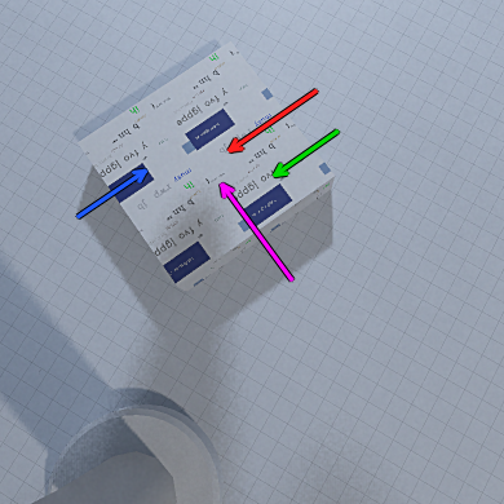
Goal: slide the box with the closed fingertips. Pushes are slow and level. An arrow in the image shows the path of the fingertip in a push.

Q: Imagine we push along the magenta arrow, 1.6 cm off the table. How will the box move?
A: It slides along with almost no turn.
